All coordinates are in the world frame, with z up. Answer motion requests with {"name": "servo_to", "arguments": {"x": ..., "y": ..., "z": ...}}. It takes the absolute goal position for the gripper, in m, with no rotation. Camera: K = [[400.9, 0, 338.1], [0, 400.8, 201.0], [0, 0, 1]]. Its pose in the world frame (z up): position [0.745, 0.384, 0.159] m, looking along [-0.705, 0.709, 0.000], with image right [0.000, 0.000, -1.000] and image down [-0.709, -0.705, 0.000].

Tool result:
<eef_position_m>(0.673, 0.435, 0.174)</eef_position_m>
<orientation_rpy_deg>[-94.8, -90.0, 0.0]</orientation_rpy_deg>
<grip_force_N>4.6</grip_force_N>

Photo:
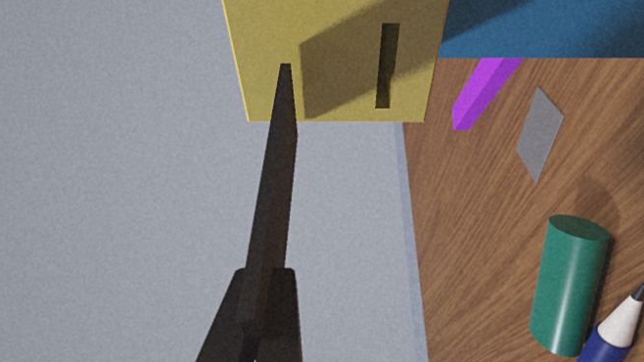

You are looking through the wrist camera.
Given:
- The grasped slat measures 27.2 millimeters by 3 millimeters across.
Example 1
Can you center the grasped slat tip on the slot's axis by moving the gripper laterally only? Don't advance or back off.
{"name": "servo_to", "arguments": {"x": 0.681, "y": 0.434, "z": 0.144}}
